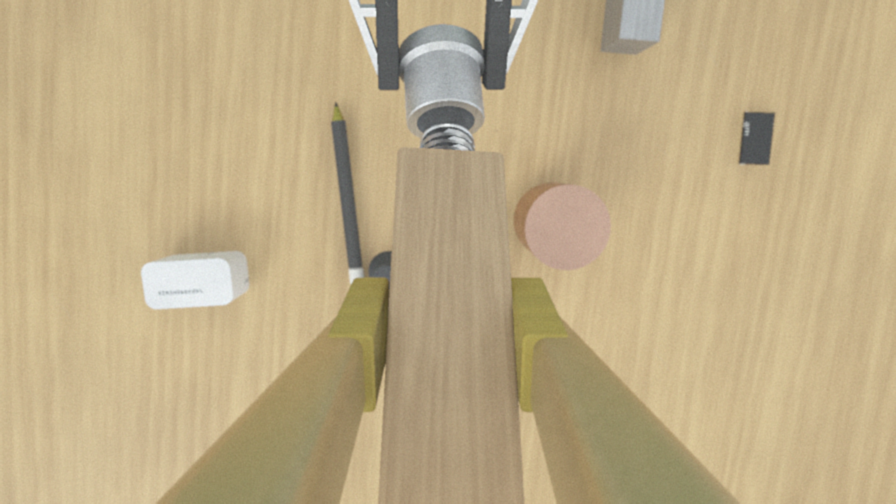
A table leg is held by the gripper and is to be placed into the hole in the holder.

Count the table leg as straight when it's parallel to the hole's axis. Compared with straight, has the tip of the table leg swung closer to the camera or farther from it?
farther

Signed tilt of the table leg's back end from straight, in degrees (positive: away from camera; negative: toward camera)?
-12°

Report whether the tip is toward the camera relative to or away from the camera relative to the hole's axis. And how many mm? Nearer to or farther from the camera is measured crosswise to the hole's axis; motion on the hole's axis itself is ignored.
2.6 mm away
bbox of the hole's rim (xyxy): [416, 106, 474, 137]
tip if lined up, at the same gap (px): [446, 136]

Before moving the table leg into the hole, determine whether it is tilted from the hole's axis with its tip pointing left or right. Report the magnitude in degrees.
3° right

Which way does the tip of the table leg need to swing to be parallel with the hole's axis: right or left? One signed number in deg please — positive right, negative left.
-3
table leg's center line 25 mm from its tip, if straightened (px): [453, 220]
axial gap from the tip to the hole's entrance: 4.4 mm
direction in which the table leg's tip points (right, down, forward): [0.00, -0.86, 0.52]
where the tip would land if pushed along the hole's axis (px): [446, 127]
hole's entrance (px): [445, 122]
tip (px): [447, 140]
